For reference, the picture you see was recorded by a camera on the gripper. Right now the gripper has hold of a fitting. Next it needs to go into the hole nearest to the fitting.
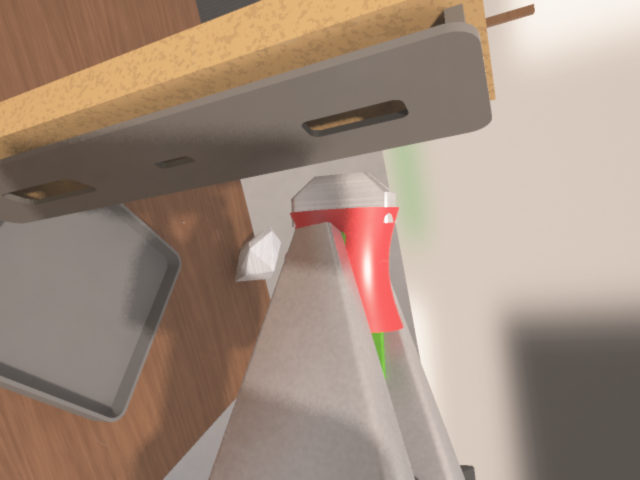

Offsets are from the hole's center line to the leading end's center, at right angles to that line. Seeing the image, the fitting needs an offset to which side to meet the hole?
The right
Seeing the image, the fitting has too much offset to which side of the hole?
The left
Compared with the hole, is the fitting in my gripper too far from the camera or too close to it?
It's too far from the camera.
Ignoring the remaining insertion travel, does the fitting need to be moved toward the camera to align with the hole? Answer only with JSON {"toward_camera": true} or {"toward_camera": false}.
{"toward_camera": true}
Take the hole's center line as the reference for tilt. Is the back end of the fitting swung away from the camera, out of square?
Yes
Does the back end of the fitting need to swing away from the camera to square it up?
No
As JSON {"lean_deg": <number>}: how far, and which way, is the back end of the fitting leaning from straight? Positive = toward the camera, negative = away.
{"lean_deg": -15}
